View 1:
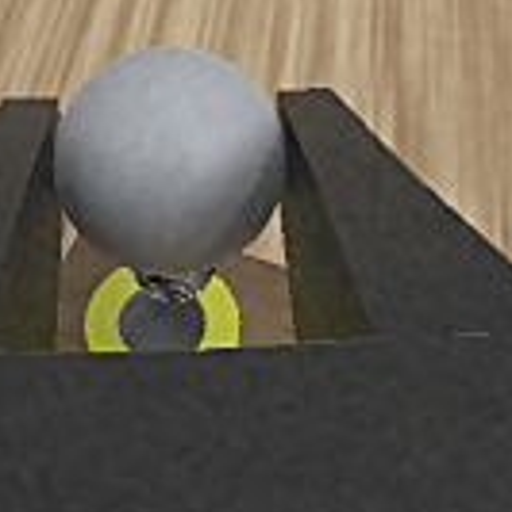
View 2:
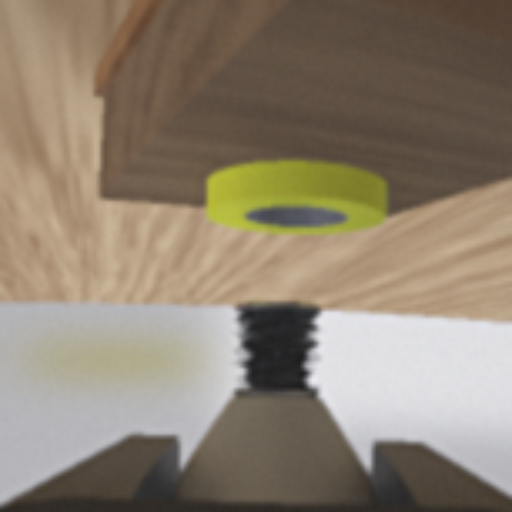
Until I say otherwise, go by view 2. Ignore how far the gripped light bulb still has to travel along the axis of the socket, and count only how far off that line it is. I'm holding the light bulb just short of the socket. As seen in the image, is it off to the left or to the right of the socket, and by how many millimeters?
To the left, 2.1 mm

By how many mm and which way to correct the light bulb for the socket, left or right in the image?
2.1 mm right

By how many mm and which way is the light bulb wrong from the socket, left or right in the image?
2.1 mm left

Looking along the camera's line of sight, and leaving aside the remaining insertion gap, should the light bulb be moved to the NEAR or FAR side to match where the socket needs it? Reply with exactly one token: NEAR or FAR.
NEAR

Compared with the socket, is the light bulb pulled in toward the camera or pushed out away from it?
Pushed out

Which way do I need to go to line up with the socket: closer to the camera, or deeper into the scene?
Closer to the camera.
